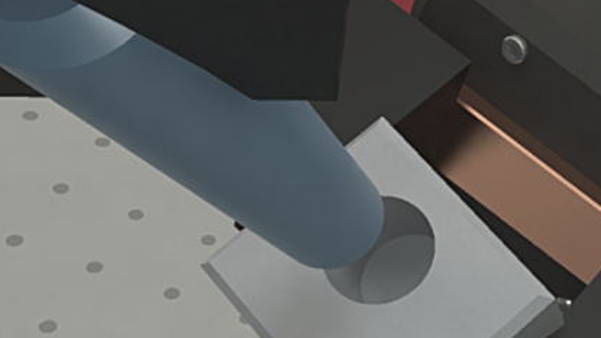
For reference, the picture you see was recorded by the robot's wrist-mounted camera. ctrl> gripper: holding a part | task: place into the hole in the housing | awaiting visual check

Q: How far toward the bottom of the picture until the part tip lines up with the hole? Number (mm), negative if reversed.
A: -0.4
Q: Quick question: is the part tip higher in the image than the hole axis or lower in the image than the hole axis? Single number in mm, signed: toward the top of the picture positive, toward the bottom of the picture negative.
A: -0.4
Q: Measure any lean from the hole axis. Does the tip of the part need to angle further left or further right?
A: Further right
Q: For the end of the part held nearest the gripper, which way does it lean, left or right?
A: right
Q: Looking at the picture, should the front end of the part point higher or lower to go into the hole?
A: lower
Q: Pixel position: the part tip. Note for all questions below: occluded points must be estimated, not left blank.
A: x=334, y=220
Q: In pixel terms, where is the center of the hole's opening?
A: x=378, y=249
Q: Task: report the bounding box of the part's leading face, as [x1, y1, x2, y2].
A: [295, 184, 372, 257]
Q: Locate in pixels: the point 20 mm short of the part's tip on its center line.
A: x=271, y=163
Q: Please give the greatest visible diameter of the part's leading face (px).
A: 77
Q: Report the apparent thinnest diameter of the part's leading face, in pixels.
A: 72
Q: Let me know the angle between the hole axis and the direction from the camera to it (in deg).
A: 26
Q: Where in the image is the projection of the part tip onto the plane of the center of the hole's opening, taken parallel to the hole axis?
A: x=366, y=251
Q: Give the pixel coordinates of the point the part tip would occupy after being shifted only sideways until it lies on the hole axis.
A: x=347, y=217
